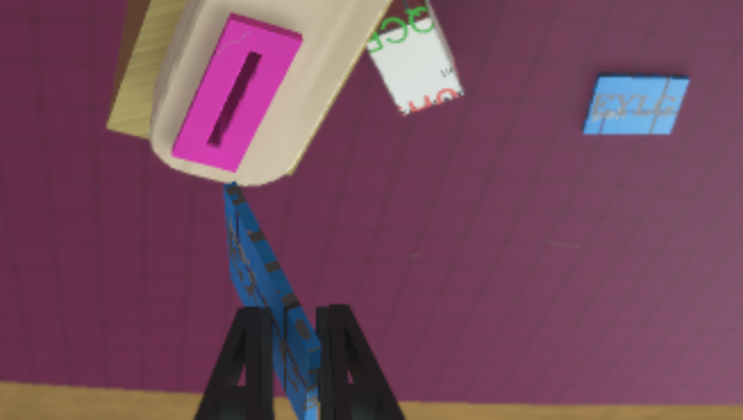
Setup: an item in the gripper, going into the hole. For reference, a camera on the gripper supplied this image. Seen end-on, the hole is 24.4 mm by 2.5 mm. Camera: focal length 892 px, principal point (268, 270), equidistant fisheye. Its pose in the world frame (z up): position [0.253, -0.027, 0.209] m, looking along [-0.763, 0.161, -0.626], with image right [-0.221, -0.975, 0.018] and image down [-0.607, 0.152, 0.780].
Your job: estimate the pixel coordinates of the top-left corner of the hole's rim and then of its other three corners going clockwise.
(249, 52), (262, 55), (218, 147), (206, 144)

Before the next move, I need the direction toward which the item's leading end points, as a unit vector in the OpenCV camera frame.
[-0.38, -0.74, 0.55]

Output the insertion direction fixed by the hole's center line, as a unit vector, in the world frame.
[0.00, 0.00, -1.00]

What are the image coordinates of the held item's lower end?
(232, 231)

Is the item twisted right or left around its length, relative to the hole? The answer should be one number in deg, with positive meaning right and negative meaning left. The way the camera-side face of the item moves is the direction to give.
-23

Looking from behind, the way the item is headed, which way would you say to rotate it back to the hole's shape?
Clockwise.

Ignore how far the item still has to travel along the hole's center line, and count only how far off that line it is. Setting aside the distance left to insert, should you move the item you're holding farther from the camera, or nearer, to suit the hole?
Farther

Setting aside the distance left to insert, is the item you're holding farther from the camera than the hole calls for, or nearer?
Nearer

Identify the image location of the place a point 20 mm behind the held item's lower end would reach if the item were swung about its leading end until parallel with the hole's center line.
(231, 333)

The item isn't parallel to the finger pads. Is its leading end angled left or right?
left

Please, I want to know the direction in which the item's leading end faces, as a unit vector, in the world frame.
[0.11, 0.34, -0.93]

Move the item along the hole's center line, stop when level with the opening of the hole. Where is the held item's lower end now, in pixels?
(234, 95)

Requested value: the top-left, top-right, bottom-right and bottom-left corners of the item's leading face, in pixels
(222, 184), (235, 180), (241, 273), (230, 277)

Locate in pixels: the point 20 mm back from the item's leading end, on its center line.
(280, 327)

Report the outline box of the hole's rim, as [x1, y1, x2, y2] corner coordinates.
[206, 52, 262, 147]
